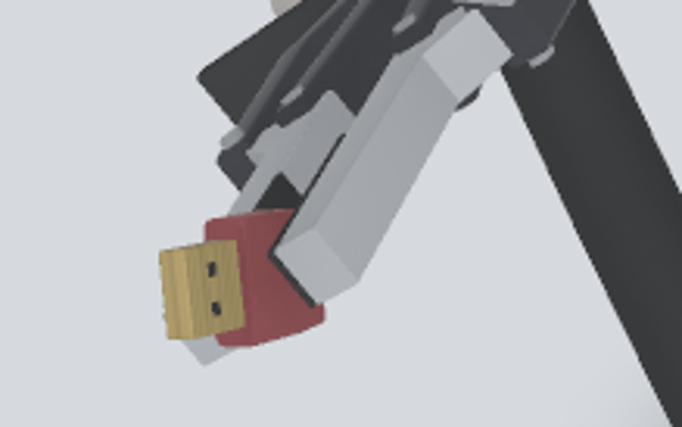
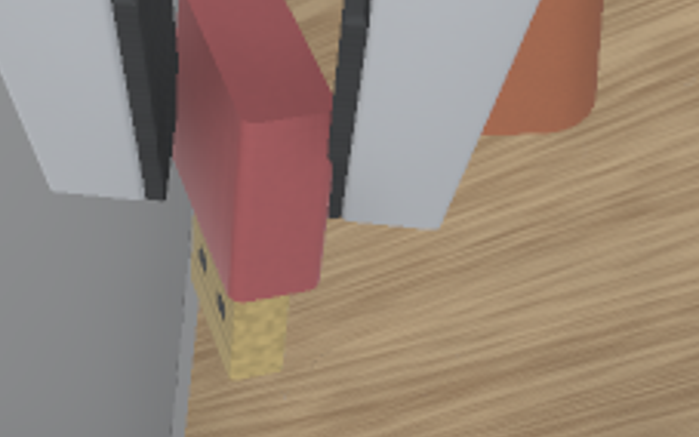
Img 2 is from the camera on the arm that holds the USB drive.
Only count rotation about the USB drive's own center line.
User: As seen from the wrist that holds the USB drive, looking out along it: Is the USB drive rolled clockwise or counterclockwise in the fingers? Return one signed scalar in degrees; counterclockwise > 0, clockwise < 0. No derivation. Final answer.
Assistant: 22.6

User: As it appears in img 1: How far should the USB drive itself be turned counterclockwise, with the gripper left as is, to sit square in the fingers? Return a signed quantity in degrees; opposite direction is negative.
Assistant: 22.6

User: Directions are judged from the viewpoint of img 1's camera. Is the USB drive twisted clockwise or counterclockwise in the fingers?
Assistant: Clockwise

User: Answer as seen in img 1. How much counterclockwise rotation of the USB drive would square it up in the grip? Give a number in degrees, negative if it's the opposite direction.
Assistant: 22.6
